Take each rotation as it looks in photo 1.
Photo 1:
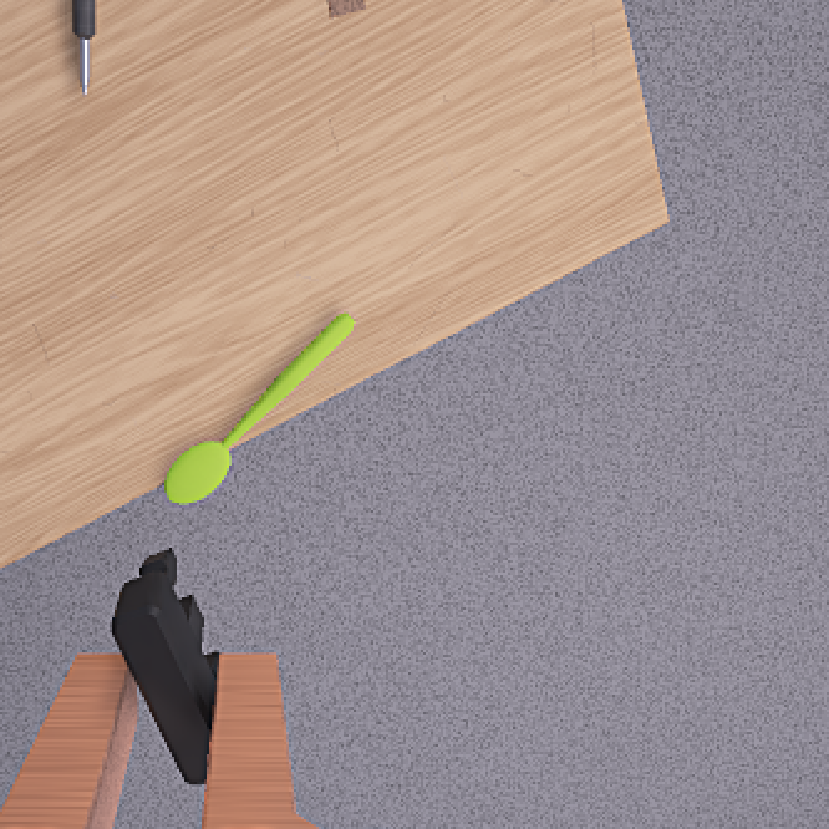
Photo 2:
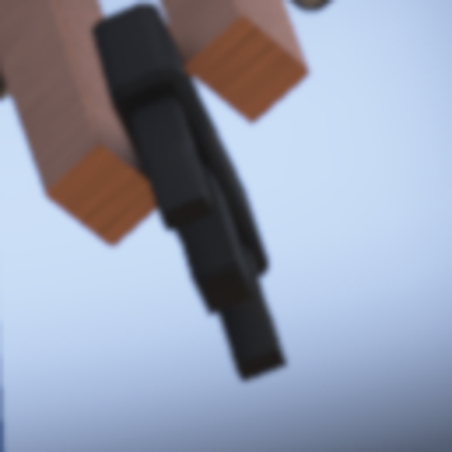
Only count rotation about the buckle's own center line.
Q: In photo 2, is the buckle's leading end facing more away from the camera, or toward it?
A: Toward
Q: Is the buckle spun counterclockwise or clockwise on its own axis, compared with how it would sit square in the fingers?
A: Counterclockwise
